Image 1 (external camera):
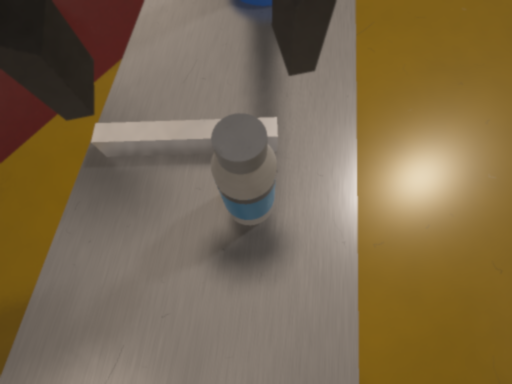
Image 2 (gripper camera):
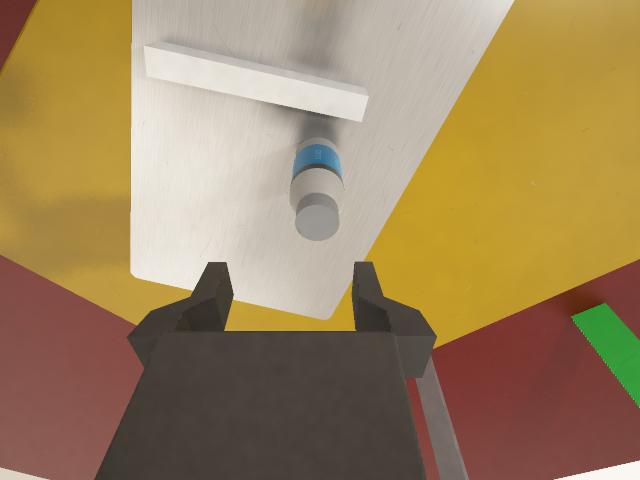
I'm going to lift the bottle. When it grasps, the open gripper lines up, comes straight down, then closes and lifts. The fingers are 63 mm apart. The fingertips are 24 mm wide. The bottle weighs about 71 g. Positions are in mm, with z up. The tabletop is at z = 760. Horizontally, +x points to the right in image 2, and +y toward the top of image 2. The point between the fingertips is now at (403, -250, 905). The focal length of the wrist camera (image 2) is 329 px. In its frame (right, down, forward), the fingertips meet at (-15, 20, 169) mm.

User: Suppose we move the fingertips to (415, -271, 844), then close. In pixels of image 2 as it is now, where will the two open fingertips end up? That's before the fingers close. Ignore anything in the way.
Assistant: (270, 239) and (360, 239)

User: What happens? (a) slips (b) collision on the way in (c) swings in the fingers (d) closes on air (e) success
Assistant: a
